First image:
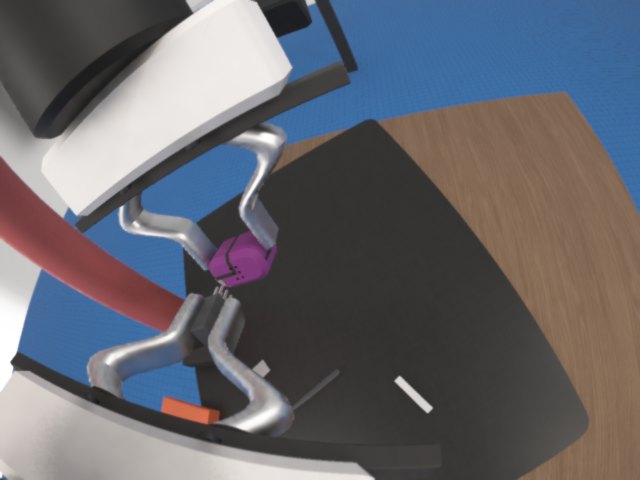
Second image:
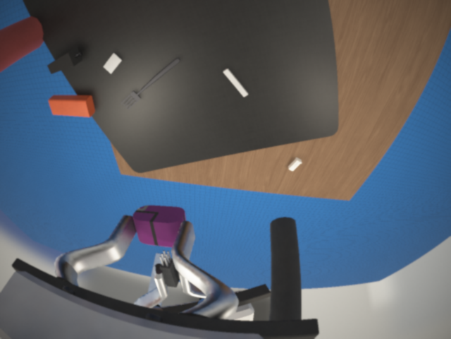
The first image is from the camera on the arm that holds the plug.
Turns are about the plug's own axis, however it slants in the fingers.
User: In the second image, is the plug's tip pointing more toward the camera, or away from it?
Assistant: Toward
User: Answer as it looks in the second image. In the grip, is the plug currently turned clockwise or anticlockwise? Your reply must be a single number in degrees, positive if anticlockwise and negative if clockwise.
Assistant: -26
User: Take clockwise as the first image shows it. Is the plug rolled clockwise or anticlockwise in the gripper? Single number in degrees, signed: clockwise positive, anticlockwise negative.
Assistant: -26
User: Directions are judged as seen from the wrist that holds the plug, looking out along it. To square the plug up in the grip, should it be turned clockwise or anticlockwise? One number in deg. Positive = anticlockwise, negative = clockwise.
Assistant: -26
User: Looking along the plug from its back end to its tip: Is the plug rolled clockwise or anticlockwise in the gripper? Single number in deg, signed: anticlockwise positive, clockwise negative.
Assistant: 26
